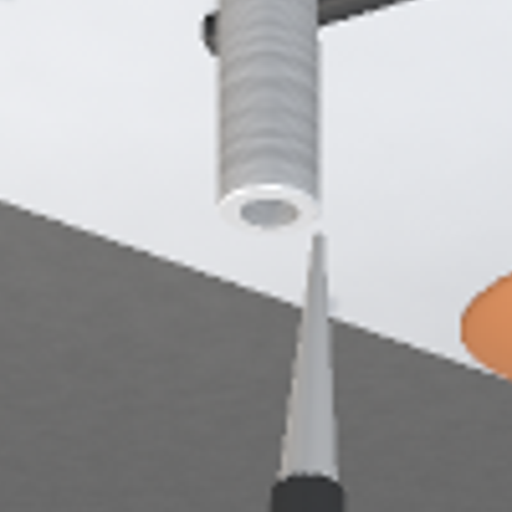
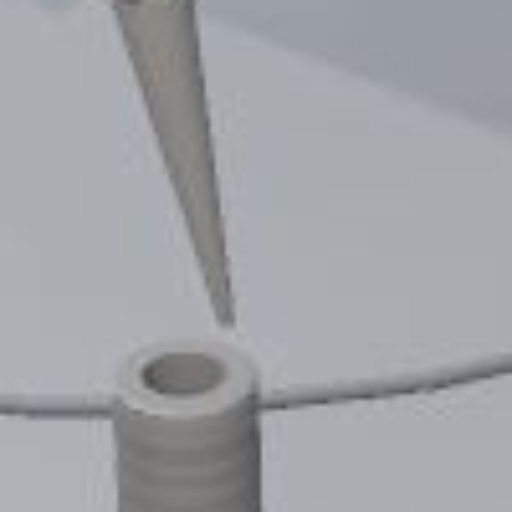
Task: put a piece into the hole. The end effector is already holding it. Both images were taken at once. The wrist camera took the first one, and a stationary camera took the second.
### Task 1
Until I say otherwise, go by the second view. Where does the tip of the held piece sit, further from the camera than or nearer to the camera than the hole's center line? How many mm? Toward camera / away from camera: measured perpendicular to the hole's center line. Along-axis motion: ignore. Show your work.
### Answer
The second view: leading end at (227, 323), hole at (184, 374)
The first view: leading end at (318, 236), hole at (269, 213)
Let g be the gap along the axis, d the offset away from the second view's camera, and s the offset to the right in the second view
s ≈ 3.9 mm
In the second view it looks 4.3 mm out along the axis: 0.85 g + 0.52 d = 4.3
In the first view it looks 6.2 mm across the axis (right is positive): 0.97 d + 0.26 s = 6.2
Solving: g = 1.8 mm, d = 5.3 mm
So: 5.3 mm further

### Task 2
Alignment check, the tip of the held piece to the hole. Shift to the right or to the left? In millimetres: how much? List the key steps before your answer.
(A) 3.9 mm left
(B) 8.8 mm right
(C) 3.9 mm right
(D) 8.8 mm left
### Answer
Leading end at (227, 323), hole at (184, 374)
Gap along the axis ≈ 1.8 mm
Pushed straight in, it lands at (227, 340)
Its miss has a component of 44.5 px to the right
Scale that way ≈ 11.41 px/mm
Offset = 44.5 / 11.41 = 3.9 mm
So: A

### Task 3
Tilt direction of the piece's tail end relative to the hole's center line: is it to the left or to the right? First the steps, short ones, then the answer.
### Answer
Leading end at (227, 323)
20 mm back along its center line: (182, 127)
If it were straight, that would be at (220, 121)
The difference has a component of 38.1 px to the left
At about 11.67 px/mm, that's 38.1 / 11.67 = 3.3 mm
Its tail end leans asin(3.3 / 20) = 9° that way, so its leading end points to the right
So: left
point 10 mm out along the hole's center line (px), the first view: (269, 290)
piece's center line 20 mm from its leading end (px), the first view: (312, 378)
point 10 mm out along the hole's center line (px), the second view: (180, 274)
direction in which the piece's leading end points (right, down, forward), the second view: [0.20, 0.87, 0.45]
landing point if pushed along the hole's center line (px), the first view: (318, 222)

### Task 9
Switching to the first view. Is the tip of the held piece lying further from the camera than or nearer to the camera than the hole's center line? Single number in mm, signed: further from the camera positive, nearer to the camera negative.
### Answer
2.5

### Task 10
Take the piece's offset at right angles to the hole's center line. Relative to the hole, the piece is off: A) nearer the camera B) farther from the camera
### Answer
B

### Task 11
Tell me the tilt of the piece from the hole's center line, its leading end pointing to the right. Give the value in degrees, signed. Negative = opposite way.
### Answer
3

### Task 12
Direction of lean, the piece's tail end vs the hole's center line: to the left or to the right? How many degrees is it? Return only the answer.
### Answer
3° left
